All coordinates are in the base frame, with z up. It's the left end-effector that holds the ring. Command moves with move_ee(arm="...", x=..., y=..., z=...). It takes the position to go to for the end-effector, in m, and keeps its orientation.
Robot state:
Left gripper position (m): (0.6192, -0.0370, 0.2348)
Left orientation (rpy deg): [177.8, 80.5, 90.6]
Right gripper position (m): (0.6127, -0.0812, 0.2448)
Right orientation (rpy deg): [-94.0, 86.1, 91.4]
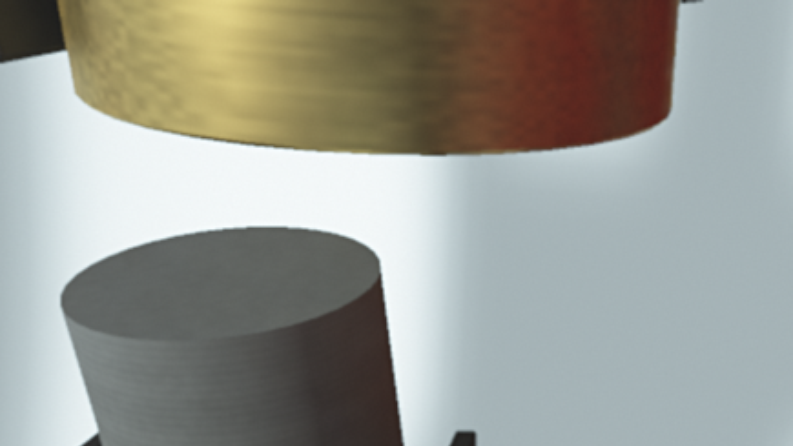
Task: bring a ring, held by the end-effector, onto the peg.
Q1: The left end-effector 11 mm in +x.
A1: move_ee(arm="left", x=0.6302, y=-0.0370, z=0.2348)
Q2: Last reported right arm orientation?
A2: [-94.0, 86.1, 91.4]
